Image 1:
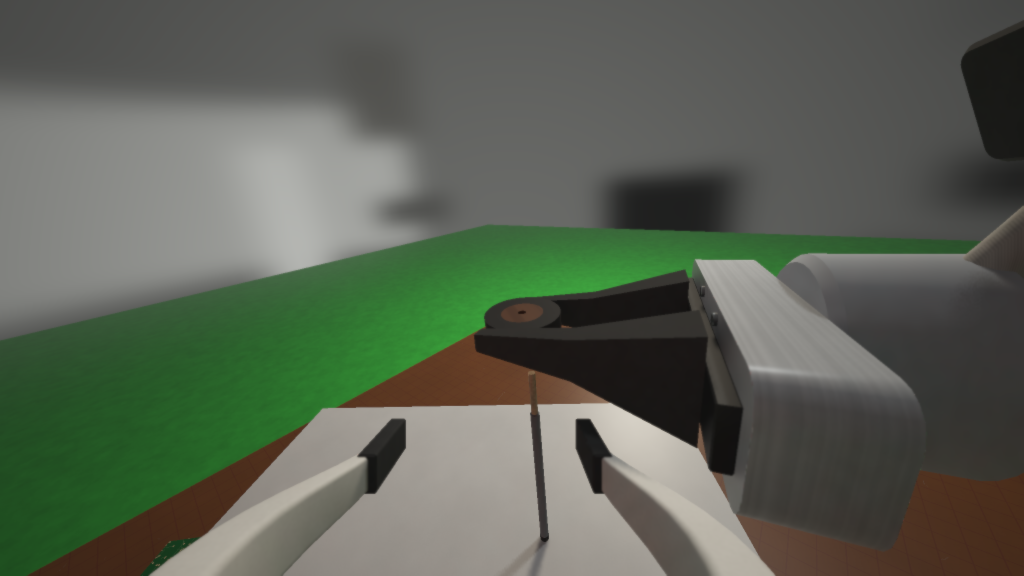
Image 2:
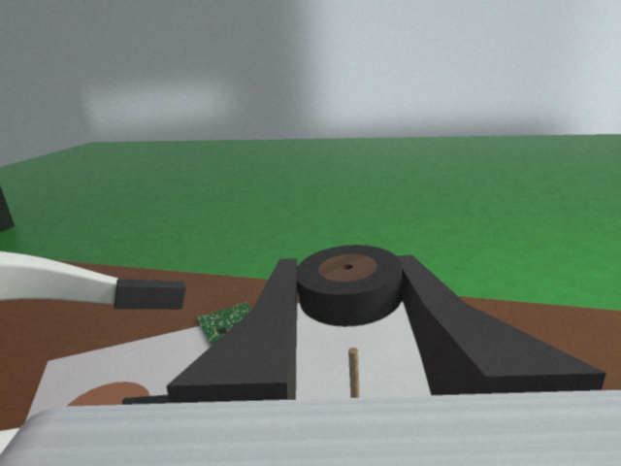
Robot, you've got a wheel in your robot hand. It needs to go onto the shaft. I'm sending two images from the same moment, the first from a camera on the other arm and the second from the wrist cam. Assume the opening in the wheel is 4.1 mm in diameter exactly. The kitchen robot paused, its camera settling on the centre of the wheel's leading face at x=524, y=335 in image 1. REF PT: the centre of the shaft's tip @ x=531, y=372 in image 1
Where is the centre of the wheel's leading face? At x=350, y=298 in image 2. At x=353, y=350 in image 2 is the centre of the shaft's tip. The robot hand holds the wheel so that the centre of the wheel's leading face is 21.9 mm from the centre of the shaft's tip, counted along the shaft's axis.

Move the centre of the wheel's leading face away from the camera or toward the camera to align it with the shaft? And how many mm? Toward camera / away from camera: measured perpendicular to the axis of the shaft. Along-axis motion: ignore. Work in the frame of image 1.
0.9 mm toward
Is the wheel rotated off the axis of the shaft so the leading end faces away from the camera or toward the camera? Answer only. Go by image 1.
away
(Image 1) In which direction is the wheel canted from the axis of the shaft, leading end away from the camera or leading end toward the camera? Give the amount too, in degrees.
3° away
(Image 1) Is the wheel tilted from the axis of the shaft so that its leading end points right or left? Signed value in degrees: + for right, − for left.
1
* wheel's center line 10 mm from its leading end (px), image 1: x=522, y=317
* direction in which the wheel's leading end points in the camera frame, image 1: [0.10, 0.93, 0.36]
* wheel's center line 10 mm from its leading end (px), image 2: x=348, y=274
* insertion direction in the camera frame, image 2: [0.07, 0.92, 0.38]
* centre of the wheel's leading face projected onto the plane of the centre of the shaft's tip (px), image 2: x=352, y=346
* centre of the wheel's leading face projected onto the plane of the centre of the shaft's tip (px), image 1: x=527, y=372
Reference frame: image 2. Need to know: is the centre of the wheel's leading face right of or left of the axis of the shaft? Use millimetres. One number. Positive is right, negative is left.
-0.1
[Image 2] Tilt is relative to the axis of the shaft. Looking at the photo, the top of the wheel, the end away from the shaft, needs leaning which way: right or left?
right
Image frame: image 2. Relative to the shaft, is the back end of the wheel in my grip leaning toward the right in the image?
No
